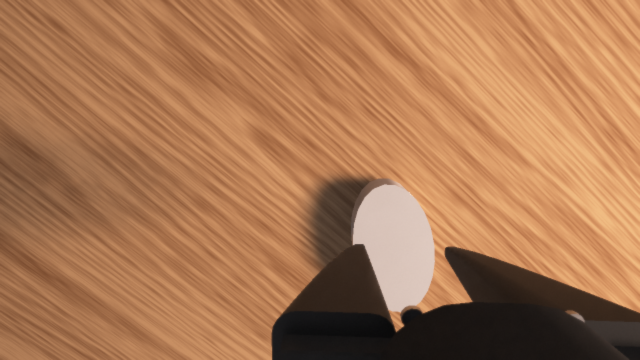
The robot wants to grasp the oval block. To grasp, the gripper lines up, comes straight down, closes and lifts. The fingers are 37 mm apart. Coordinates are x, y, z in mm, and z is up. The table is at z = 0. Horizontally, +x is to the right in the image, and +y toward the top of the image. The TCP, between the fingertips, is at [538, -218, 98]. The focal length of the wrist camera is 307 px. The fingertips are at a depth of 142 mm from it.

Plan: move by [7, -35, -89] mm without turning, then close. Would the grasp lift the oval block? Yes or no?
No
